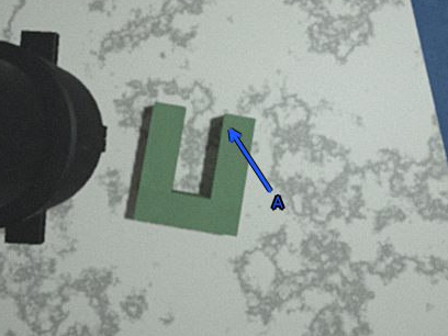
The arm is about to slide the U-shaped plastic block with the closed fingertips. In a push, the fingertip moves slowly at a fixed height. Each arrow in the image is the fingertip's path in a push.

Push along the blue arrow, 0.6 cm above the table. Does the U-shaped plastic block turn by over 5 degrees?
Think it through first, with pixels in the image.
The push goes from (270, 190) to (230, 130).
In the image, it goes mostly up.
The center of mass is at (194, 173).
The push's line passes right of the center of mass.
Pushing up, right of the center of mass, turns it counterclockwise.
Answer: Yes.
